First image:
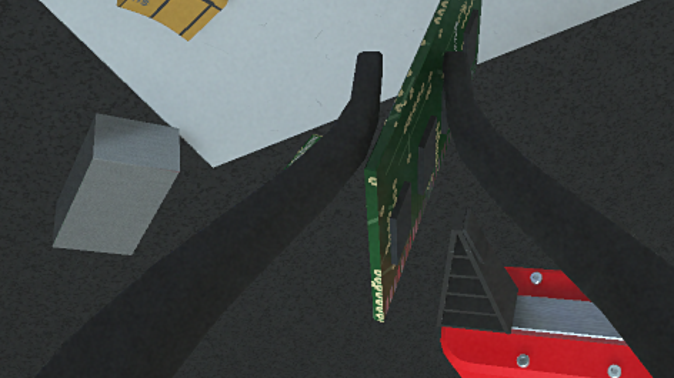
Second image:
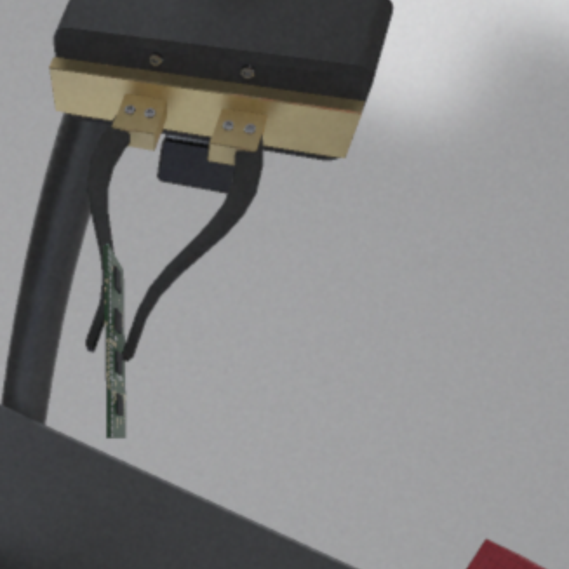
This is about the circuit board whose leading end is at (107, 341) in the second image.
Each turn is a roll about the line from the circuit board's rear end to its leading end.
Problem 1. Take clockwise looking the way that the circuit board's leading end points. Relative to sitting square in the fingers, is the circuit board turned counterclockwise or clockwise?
Clockwise
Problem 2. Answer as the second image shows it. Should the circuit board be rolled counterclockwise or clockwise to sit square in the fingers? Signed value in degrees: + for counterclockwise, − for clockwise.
-17
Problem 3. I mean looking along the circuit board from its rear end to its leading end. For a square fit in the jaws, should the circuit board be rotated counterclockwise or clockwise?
Counterclockwise
